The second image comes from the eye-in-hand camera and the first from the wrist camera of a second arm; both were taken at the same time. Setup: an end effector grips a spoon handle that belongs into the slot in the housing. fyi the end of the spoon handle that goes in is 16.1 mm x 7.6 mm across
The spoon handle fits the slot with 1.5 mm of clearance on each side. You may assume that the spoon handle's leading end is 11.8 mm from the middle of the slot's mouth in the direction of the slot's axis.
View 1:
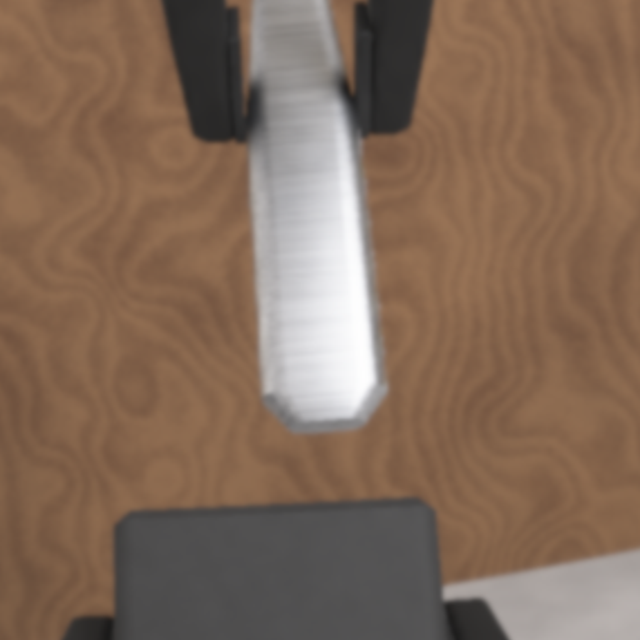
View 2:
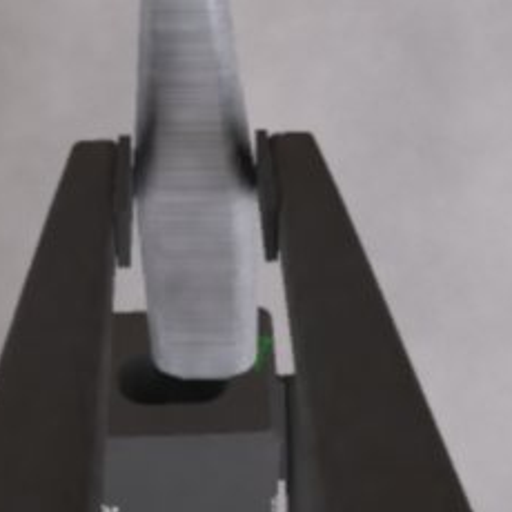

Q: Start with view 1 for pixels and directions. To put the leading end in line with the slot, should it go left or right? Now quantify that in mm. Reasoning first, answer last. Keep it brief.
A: Leading end at (326, 425), slot at (289, 530)
Gap along the axis ≈ 11.8 mm
Pushed straight in, it lands at (332, 515)
Its miss has a component of 44.1 px right
Scale that way ≈ 8.02 px/mm
Offset = 44.1 / 8.02 = 5.5 mm
Answer: 5.5 mm left

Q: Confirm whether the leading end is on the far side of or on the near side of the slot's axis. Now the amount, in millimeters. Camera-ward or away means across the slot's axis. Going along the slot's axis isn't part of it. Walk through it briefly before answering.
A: View 1: leading end at (326, 425), slot at (289, 530)
View 2: leading end at (205, 366), slot at (173, 378)
Let g be the gap along the axis, d the offset away from view 1's camera, and s the offset to the right in view 1
s ≈ 5.5 mm
In view 1 it looks 12.9 mm out along the axis: 0.96 g - 0.29 d + 0.01 s = 12.9
In view 2 it looks 1.5 mm out along the axis: 0.54 g + 0.84 d - 0.06 s = 1.5
Solving: g = 11.8 mm, d = -5.4 mm
Answer: 5.4 mm to the near side

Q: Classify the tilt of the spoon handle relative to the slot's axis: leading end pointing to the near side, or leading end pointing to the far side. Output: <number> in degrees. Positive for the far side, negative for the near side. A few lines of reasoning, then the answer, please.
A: Leading end at (326, 425)
50 mm back along its center line: (299, 96)
If it were straight, that would be at (303, 103)
The difference has a component of 7.4 px to the near side
At about 4.11 px/mm, that's 7.4 / 4.11 = 1.8 mm
Its tail end leans asin(1.8 / 50) = 2° that way, so its leading end points to the far side
Answer: 2

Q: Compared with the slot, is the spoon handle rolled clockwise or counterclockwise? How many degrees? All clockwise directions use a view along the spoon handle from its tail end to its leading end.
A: 3° clockwise
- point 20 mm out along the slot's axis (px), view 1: (281, 386)
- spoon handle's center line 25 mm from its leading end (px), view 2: (200, 276)
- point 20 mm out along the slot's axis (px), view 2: (168, 309)
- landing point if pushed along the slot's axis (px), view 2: (206, 405)
